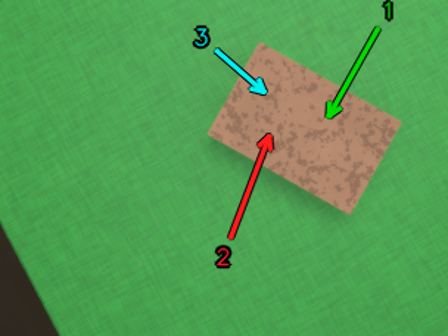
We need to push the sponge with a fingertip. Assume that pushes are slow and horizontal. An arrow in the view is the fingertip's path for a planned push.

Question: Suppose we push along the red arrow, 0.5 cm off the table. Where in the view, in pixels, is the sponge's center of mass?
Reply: [303, 127]

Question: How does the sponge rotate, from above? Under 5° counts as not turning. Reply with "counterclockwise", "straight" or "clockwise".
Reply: clockwise
